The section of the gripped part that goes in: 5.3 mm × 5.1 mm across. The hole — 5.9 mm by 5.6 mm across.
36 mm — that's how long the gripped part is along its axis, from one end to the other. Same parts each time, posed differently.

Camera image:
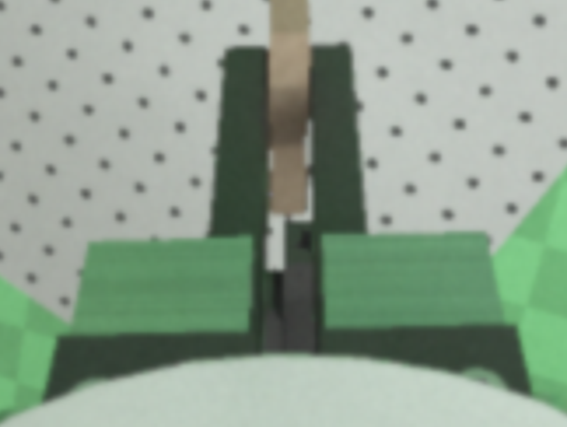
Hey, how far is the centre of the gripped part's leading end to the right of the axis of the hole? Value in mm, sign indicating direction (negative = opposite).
-3.3
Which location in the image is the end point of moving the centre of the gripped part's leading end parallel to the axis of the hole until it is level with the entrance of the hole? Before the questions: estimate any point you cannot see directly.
(289, 252)
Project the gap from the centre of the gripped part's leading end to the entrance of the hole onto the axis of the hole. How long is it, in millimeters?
8.4 mm

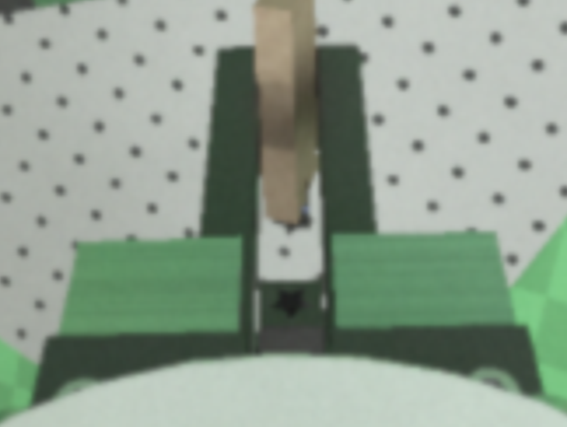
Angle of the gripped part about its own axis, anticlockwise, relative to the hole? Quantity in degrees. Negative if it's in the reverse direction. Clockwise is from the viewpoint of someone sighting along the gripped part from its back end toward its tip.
-15.7
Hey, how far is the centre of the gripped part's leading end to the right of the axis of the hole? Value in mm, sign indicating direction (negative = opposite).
0.6
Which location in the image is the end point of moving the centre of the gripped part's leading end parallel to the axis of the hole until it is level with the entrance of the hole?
(294, 284)
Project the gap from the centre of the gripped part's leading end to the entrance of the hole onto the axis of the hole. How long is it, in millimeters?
10.7 mm

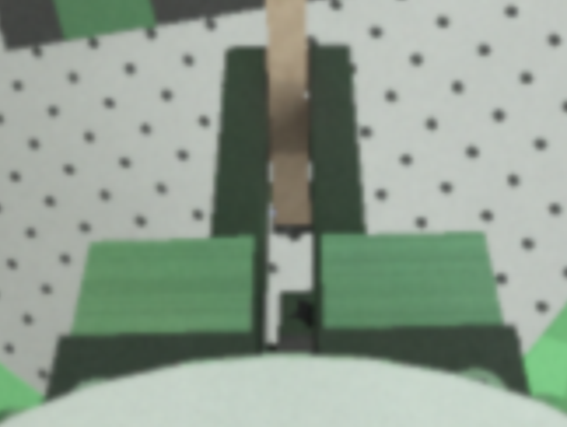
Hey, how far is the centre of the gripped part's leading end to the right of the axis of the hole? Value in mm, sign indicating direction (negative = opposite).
-1.9
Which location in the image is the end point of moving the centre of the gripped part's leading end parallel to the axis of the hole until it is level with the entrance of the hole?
(294, 298)
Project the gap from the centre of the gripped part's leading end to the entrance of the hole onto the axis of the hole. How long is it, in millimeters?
11.1 mm

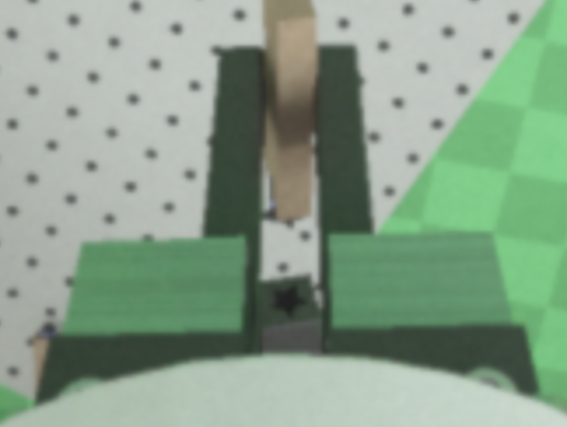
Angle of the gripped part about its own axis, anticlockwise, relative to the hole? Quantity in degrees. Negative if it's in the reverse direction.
0.0
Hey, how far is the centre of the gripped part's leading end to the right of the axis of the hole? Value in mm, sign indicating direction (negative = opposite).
0.0
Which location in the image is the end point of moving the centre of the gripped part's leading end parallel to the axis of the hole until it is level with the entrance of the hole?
(287, 300)
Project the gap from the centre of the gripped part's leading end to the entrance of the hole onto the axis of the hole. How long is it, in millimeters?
16.1 mm

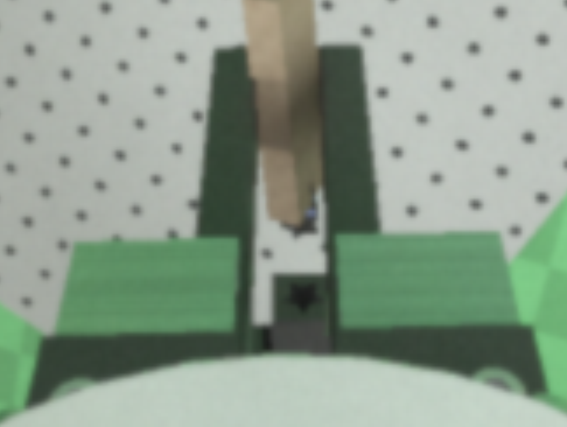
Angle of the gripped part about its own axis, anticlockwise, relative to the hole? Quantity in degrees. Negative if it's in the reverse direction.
-21.0
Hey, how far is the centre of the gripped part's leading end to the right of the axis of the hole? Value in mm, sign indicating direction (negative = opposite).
0.0
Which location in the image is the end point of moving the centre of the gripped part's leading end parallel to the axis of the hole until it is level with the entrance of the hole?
(302, 282)
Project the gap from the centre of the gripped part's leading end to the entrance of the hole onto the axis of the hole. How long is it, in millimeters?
9.7 mm

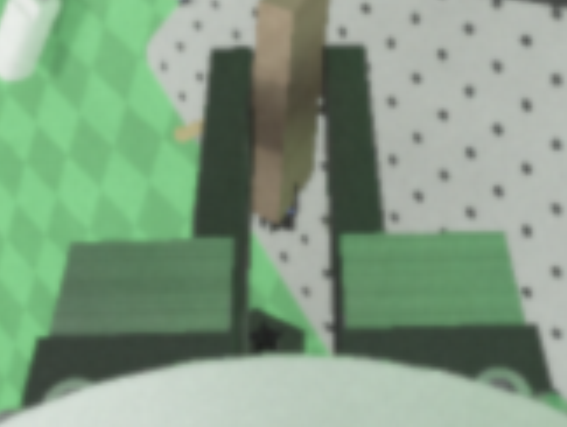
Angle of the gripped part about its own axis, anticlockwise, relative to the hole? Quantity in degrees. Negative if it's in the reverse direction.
2.4
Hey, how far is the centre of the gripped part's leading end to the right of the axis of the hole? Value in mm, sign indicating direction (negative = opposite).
1.2
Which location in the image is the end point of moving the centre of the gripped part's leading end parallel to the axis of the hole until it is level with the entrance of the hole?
(274, 325)
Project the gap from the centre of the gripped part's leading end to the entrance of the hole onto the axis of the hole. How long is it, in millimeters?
19.0 mm

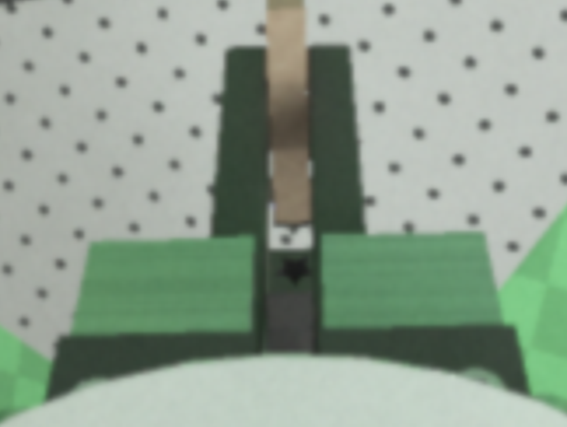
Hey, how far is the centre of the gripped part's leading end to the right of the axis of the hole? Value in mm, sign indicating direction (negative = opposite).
0.0
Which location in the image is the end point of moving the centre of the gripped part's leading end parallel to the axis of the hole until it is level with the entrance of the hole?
(294, 269)
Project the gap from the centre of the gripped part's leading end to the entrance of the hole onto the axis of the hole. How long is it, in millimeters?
8.1 mm

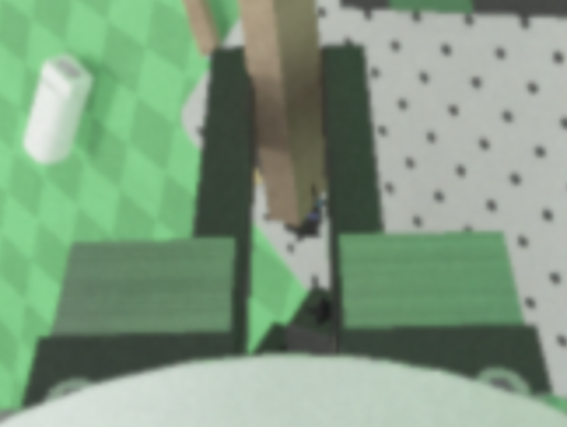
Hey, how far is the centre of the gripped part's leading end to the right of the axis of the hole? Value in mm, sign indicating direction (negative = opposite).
-2.2
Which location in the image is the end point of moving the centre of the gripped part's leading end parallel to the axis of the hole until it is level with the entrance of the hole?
(311, 333)
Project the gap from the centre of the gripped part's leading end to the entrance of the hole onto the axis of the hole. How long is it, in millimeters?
17.2 mm
